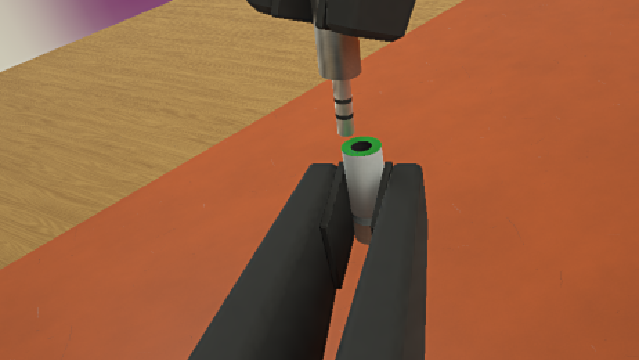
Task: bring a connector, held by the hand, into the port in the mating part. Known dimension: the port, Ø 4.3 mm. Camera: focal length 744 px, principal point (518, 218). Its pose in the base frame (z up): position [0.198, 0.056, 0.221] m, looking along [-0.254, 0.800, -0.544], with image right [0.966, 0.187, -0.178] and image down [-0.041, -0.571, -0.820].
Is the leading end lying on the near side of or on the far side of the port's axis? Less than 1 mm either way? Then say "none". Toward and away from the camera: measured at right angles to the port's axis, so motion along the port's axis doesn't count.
far side
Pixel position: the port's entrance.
(361, 146)
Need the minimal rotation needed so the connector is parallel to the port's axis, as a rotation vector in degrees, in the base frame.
[0, -3, 0]
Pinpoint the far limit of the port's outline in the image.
(360, 141)
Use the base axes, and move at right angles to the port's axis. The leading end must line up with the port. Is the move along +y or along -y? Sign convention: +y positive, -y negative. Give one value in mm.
-3.0
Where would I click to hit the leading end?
(346, 134)
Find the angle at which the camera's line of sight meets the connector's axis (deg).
61 deg
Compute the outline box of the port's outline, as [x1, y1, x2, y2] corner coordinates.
[350, 141, 372, 151]
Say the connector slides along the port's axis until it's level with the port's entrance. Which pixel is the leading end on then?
(346, 137)
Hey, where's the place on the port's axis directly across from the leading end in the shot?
(360, 143)
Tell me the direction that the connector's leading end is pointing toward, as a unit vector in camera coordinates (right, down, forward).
[-0.05, 0.81, 0.59]
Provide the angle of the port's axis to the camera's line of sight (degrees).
61 deg
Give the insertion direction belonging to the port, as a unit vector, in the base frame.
[-0.18, 0.00, -0.98]
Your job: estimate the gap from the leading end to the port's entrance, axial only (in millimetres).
0.7 mm
